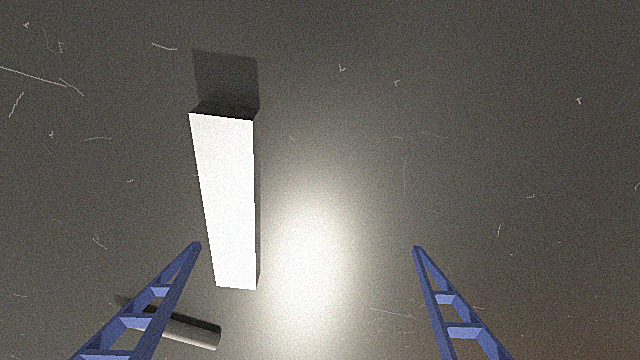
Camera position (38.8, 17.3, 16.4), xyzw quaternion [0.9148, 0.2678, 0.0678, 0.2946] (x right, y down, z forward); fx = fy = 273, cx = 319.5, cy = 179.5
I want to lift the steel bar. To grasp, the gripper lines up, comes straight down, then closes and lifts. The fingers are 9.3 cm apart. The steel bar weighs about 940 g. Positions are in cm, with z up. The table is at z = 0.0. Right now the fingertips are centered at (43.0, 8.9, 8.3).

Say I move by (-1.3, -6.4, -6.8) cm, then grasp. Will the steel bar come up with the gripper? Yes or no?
Yes

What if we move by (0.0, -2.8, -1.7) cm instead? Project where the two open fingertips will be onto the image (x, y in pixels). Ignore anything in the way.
(197, 249) and (367, 252)

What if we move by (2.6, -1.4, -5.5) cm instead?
(265, 208) and (406, 211)

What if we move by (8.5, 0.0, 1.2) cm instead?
(358, 329) and (550, 335)

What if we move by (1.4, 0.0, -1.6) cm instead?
(240, 231) and (426, 235)

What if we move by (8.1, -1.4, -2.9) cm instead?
(334, 271) and (482, 274)

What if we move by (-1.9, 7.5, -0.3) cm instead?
(219, 69) and (542, 69)

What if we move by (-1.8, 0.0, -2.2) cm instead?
(182, 195) and (372, 197)
